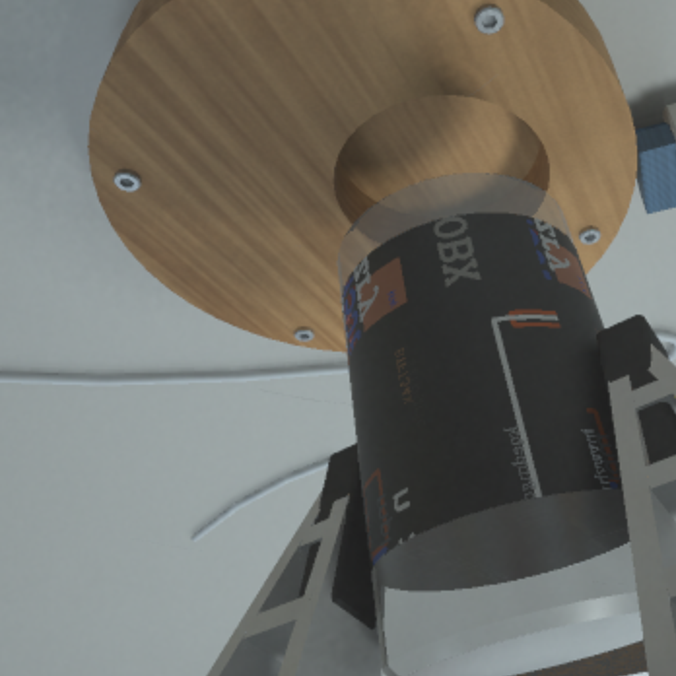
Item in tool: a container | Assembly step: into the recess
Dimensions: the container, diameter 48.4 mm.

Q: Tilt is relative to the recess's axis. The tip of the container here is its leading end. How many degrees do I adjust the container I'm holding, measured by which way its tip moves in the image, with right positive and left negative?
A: 6.4°
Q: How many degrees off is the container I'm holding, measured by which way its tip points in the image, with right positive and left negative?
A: -6.4°
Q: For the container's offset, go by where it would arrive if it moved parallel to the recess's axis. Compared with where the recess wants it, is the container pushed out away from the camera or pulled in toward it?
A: Pulled in
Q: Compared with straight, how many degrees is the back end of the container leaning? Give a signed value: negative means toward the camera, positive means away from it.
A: +4.6°
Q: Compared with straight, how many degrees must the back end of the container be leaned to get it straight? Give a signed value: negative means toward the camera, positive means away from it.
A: -4.6°
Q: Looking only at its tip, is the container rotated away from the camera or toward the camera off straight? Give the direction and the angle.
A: Toward the camera, 4.6°
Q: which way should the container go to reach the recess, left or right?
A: left
